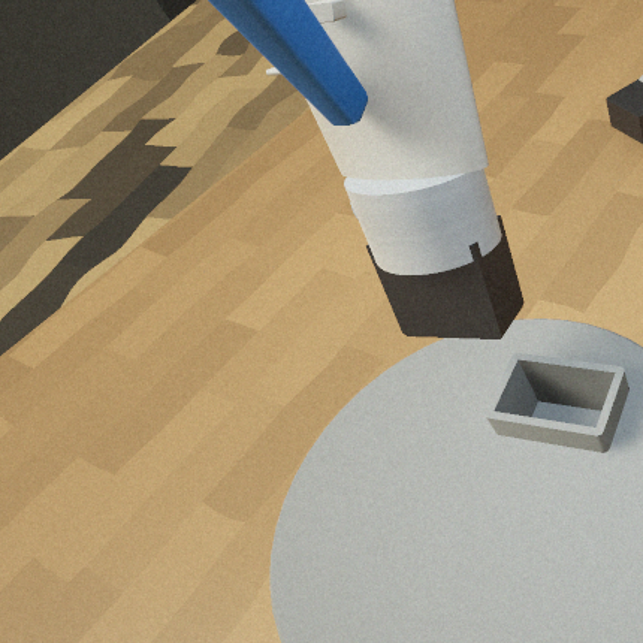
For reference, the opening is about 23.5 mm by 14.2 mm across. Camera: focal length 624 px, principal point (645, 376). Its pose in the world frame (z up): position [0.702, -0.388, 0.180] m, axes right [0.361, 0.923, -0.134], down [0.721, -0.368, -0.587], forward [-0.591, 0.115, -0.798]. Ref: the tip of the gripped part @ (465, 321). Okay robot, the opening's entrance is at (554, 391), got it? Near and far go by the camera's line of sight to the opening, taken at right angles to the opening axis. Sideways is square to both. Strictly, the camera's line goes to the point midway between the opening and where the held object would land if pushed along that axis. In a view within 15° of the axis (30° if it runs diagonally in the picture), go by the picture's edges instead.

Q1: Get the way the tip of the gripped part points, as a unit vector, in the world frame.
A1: [0.24, -0.12, -0.96]
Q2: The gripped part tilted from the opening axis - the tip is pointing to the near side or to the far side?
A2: near side
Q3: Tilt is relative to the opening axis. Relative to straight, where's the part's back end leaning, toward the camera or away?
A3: It's leaning away from the camera.
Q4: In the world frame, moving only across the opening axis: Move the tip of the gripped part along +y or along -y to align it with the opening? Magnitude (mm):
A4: +y, 11.3 mm
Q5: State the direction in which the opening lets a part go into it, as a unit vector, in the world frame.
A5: [0.00, 0.00, -1.00]
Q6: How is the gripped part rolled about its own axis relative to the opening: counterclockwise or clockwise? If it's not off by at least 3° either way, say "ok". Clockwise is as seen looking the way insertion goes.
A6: counterclockwise
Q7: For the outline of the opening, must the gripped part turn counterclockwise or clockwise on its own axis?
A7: clockwise
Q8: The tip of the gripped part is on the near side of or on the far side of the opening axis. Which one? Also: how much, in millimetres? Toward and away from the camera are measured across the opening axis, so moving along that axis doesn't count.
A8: far side, 13.4 mm
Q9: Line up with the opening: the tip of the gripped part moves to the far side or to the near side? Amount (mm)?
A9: near side, 13.4 mm
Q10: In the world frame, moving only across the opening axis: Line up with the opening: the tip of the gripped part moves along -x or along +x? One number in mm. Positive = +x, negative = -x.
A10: 12.3
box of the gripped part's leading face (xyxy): [407, 305, 522, 339]
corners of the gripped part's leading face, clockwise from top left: (434, 305), (522, 307), (500, 339), (407, 336)
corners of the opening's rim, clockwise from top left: (517, 359), (615, 372), (595, 427), (493, 411)
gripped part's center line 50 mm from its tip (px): (373, 52)
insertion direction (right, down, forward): [0.13, 0.59, 0.80]
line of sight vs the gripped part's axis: 60.7°
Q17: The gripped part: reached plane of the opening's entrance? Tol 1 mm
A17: no
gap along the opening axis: 16.8 mm
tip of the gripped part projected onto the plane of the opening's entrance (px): (492, 370)
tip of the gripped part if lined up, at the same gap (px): (533, 342)
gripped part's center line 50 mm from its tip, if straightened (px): (336, 87)
